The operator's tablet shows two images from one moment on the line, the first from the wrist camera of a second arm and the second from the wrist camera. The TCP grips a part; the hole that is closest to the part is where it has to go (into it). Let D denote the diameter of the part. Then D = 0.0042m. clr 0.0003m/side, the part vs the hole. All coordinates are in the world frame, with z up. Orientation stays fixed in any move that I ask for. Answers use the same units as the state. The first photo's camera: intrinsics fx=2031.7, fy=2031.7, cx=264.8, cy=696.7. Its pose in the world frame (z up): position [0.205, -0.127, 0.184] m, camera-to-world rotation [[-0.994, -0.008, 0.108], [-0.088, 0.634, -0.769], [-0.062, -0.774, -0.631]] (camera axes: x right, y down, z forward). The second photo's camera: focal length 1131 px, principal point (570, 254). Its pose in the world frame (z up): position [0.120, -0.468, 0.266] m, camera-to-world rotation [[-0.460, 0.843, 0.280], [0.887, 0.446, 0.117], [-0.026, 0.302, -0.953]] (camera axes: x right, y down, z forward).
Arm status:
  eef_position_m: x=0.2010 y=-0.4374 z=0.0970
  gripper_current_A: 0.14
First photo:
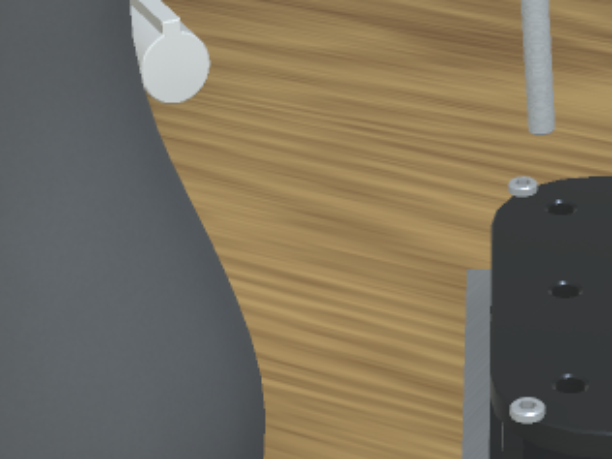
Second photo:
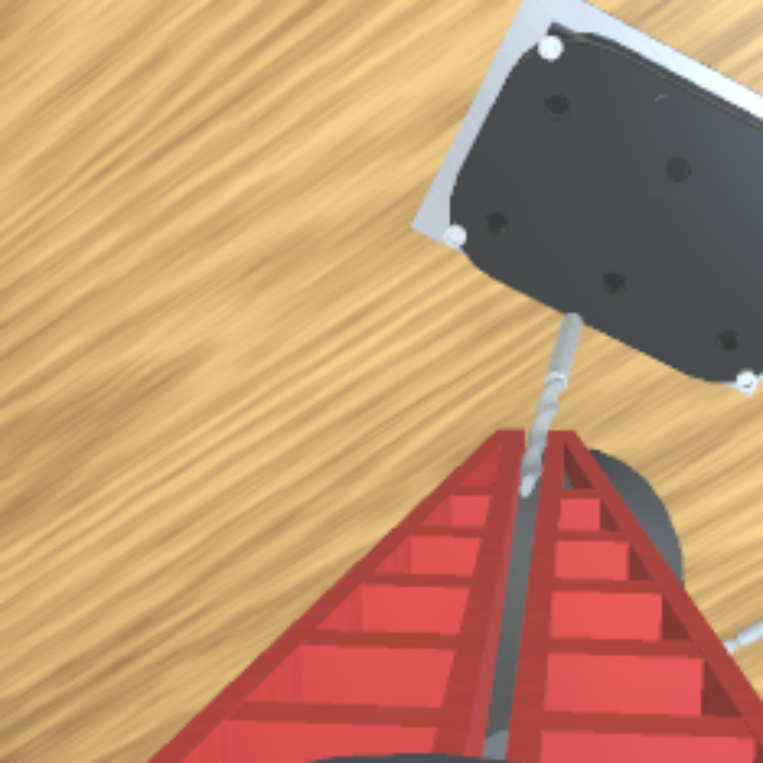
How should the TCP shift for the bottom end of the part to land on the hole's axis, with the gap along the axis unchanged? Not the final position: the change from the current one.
x=-0.0042 y=0.0077 z=0.0000
